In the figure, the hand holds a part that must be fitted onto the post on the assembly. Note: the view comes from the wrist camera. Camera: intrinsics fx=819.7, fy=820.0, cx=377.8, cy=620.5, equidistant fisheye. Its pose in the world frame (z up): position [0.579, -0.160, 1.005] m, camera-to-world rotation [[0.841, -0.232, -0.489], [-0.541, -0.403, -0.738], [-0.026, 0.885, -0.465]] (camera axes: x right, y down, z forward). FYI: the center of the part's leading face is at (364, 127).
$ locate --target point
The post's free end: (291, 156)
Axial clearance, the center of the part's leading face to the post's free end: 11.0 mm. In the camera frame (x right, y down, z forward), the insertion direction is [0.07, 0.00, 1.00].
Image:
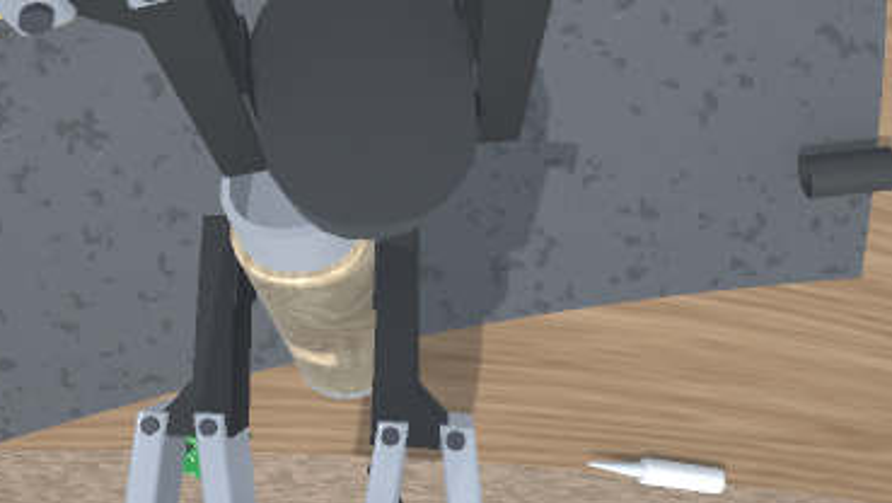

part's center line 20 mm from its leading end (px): (363, 104)
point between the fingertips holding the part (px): (365, 114)
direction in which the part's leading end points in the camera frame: [-0.01, -0.38, 0.92]
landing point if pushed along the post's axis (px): (368, 157)
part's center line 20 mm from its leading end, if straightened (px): (353, 64)
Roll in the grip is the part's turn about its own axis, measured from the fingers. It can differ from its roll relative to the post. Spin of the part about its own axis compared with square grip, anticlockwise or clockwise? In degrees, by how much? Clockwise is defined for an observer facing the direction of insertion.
0 deg
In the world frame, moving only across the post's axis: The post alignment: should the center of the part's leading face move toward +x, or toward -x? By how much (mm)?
13.4 mm -x
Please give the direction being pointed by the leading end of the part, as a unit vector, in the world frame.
[-0.37, -0.52, -0.77]
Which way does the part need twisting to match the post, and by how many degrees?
Clockwise, 11°
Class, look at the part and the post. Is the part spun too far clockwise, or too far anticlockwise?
anticlockwise
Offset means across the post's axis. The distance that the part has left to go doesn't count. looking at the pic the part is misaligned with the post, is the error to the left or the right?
to the right
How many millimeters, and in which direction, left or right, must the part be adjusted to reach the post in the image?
15.1 mm, left
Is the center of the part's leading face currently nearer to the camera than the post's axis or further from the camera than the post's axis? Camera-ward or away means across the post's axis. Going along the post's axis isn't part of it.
nearer
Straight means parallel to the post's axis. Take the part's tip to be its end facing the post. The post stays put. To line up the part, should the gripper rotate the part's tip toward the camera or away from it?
Rotate the tip 23° toward the camera.
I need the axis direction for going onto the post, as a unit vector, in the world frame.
[-0.43, -0.77, -0.47]
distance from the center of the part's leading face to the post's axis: 15.8 mm
